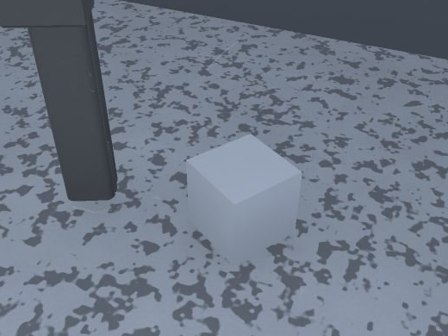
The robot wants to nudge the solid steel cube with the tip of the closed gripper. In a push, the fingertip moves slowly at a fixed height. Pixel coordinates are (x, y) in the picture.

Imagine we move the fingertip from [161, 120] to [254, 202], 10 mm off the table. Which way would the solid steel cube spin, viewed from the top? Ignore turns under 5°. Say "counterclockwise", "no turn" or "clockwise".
clockwise
